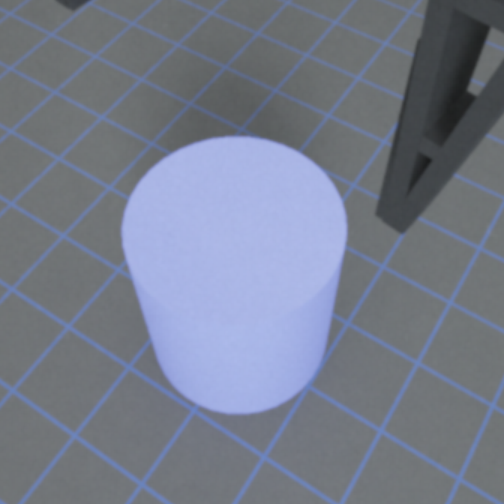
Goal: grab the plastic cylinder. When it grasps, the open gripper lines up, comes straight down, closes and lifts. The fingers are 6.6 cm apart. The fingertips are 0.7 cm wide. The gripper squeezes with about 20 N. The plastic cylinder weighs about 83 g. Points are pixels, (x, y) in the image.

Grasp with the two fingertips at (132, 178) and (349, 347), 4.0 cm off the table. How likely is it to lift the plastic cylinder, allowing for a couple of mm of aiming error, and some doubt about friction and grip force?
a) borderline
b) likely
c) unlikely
b
